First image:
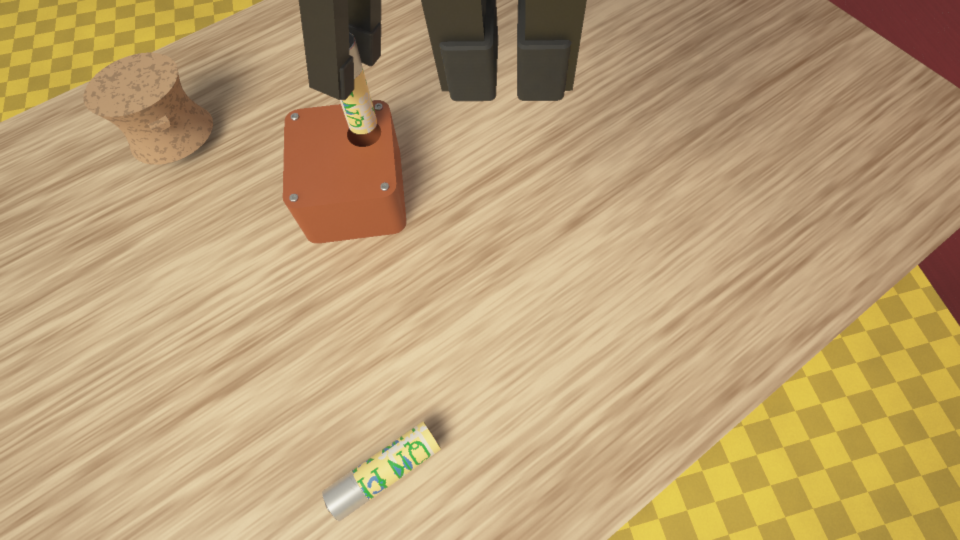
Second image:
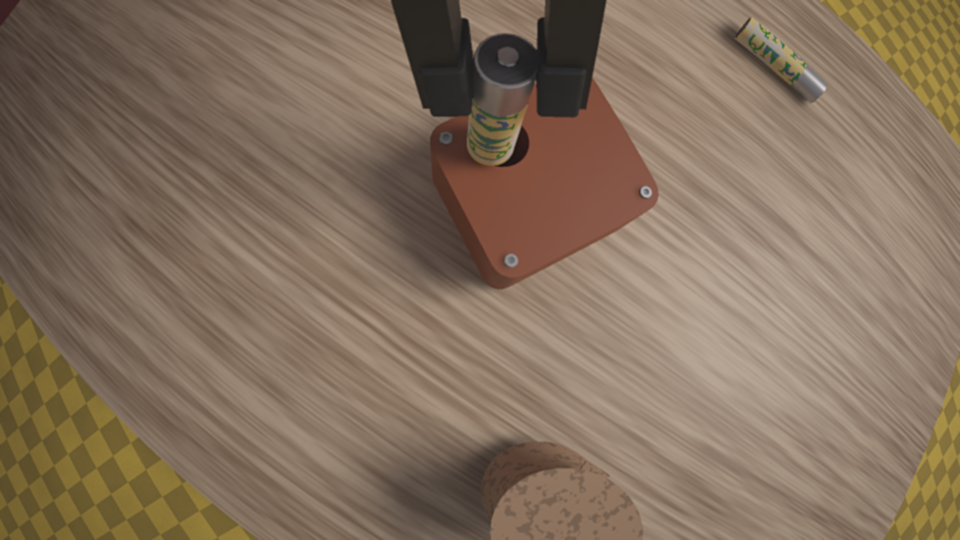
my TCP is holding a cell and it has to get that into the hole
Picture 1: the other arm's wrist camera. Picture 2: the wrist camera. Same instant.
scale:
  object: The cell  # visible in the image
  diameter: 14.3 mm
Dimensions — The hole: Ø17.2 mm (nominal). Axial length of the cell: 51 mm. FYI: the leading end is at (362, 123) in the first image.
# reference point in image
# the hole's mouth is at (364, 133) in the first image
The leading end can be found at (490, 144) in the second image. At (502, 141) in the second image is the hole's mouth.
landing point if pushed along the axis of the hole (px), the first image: (363, 126)
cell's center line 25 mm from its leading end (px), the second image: (497, 108)
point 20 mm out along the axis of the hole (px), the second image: (510, 114)
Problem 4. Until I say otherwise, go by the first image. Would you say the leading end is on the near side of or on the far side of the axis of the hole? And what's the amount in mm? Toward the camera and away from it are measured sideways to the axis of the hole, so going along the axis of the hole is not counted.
far side, 4 mm
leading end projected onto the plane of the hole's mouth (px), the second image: (489, 146)
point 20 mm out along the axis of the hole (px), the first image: (355, 105)
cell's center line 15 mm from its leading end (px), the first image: (356, 101)
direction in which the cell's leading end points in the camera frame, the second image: [-0.05, 0.13, 0.99]
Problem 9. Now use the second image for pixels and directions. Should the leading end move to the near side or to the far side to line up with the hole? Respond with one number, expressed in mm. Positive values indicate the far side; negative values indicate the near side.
+3
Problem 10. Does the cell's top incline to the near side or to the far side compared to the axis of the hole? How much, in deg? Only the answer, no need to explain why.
0 degrees
